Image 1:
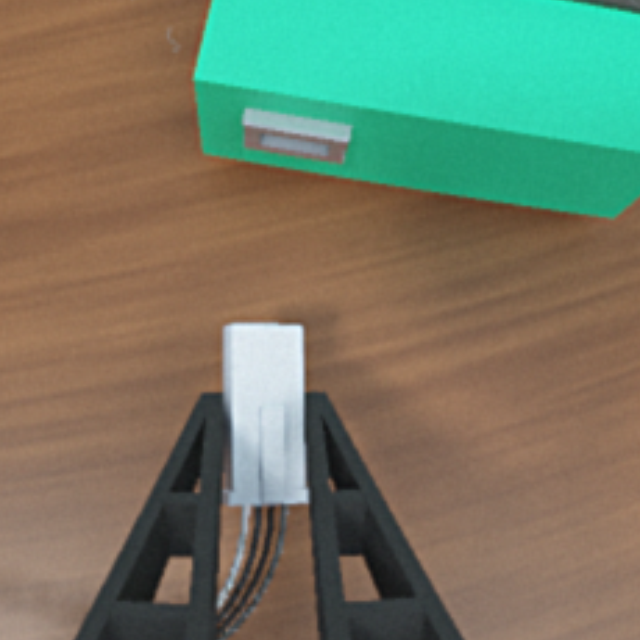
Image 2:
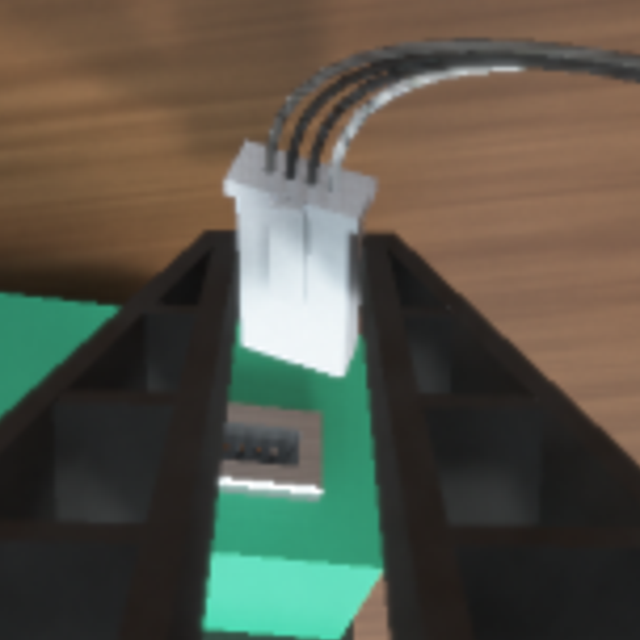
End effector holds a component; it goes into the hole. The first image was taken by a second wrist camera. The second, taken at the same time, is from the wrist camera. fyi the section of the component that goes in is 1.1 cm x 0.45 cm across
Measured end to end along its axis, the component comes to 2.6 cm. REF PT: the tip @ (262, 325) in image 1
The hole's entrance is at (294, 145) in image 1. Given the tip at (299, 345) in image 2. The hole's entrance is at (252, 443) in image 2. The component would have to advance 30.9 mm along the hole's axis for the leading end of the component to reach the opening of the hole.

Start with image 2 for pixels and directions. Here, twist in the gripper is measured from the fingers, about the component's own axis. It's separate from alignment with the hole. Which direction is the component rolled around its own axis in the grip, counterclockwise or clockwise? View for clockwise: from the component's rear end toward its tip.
clockwise
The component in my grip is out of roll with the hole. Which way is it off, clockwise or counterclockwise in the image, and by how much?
Clockwise, by 20°.
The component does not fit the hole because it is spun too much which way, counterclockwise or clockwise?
clockwise
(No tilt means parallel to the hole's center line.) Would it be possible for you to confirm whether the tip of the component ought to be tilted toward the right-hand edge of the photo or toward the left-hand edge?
It ought to be tilted toward the left-hand edge.
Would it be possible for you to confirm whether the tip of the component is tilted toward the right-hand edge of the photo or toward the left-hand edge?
It is tilted toward the right-hand edge.
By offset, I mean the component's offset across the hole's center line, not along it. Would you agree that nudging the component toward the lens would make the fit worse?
Yes
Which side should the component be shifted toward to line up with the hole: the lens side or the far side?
the far side
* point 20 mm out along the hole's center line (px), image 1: (273, 262)
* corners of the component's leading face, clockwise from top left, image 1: (222, 326), (232, 323), (302, 325), (291, 328)
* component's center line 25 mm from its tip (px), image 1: (265, 493)
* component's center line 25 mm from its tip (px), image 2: (300, 189)
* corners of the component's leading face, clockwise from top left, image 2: (257, 312), (357, 344), (342, 379), (240, 346)
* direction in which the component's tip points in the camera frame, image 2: [-0.01, 0.68, 0.74]
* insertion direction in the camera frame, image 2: [-0.19, 0.60, 0.78]
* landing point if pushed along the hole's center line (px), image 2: (249, 471)
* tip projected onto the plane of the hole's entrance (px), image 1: (296, 136)
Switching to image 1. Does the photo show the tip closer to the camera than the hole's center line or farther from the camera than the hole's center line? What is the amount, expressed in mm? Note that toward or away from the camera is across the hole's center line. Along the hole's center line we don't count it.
closer, 3.7 mm
